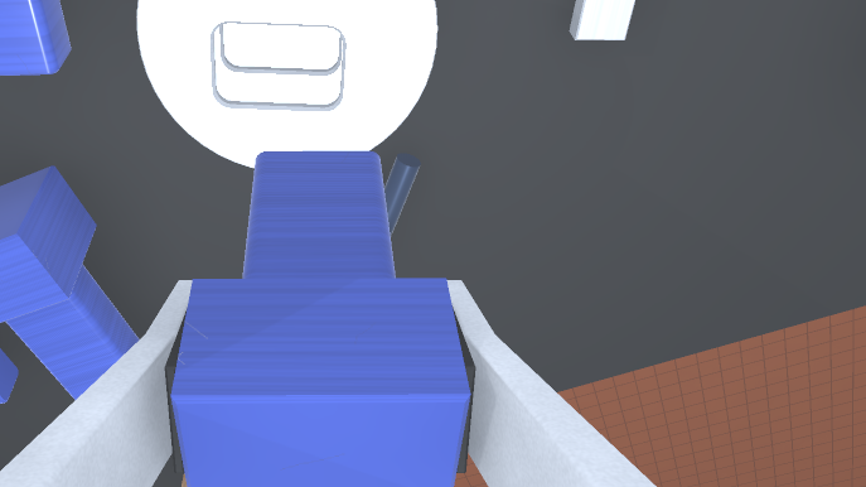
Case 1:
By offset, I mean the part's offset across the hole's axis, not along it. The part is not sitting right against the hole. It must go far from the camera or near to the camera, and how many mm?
Near to the camera, by 21.3 mm.

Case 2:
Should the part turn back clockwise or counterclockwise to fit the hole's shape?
clockwise

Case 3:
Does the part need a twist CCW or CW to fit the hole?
It needs a 2° twist CW.

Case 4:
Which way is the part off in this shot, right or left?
It's off to the right.
